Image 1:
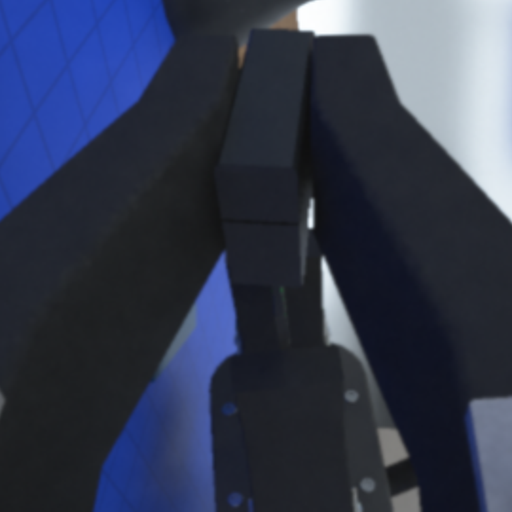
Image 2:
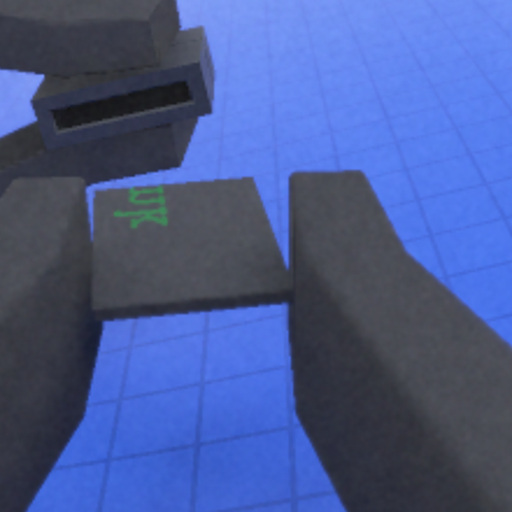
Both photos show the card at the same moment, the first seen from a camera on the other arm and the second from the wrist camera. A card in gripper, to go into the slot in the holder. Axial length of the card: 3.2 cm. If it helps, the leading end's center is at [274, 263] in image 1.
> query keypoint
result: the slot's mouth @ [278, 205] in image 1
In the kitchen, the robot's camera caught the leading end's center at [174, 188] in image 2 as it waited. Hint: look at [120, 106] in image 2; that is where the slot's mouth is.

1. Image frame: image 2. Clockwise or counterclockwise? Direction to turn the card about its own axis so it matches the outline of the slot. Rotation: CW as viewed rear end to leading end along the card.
counterclockwise
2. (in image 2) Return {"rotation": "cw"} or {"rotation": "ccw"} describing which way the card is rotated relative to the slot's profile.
{"rotation": "cw"}
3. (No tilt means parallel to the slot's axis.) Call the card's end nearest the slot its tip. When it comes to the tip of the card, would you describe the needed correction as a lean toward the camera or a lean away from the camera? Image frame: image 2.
Toward
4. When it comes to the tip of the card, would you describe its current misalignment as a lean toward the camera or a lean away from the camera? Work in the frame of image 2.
Away
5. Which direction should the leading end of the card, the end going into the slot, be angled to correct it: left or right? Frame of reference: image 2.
right
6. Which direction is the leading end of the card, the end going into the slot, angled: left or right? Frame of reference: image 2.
left
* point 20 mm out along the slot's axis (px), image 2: [105, 153]
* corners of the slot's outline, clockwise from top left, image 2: [51, 112], [186, 81], [191, 101], [57, 131]
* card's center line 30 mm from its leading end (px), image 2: [192, 297]
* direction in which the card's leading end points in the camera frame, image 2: [-0.14, -0.48, 0.87]
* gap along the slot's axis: 30.2 mm
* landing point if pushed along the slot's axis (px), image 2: [184, 112]
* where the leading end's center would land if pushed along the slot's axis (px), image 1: [264, 157]
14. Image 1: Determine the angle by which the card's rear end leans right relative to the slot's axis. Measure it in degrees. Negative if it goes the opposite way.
1
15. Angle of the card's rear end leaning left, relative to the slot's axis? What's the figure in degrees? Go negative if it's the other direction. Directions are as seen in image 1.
-1
